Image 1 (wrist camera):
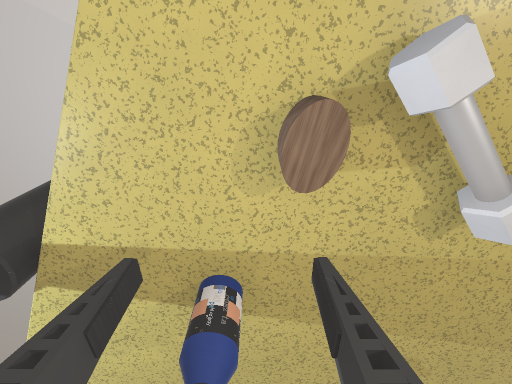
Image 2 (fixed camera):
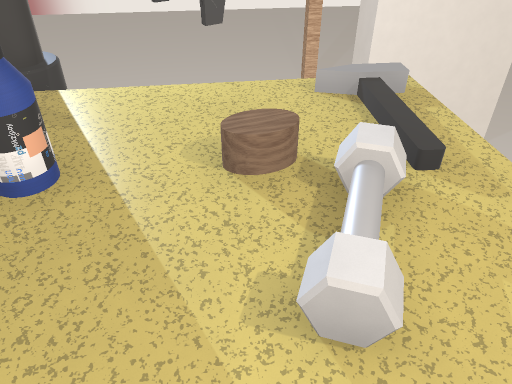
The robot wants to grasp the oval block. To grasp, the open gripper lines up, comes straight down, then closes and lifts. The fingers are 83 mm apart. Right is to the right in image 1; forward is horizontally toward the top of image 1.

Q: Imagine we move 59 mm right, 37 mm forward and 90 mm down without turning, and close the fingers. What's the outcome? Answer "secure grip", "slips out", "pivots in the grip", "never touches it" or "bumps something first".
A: secure grip

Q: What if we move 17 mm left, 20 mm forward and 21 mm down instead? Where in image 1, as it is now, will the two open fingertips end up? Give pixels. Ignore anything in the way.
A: [118, 211] and [275, 210]

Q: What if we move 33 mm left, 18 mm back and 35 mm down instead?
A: [117, 252] and [246, 251]

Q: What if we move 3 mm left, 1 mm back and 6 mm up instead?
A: [128, 280] and [307, 280]

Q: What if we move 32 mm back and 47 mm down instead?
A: [178, 257] and [294, 256]

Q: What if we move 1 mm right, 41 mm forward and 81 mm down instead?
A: [180, 144] and [296, 143]

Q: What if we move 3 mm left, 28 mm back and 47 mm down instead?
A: [172, 252] and [290, 252]

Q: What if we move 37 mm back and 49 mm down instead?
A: [179, 260] and [293, 259]
